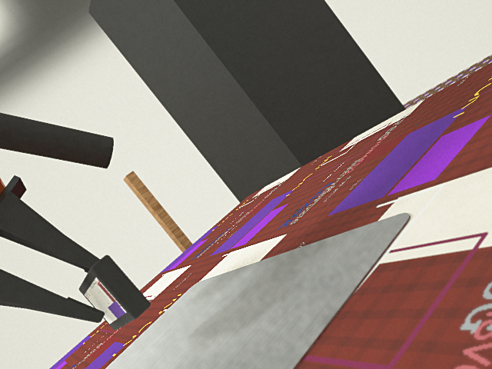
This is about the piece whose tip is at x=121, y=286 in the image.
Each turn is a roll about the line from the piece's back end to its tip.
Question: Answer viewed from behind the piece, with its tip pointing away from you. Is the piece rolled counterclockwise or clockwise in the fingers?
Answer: Counterclockwise

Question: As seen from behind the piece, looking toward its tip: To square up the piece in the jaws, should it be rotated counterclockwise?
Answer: No

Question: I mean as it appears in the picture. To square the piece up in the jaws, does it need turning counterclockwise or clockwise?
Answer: Counterclockwise

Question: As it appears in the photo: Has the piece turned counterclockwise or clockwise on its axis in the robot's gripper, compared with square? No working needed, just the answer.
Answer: Clockwise
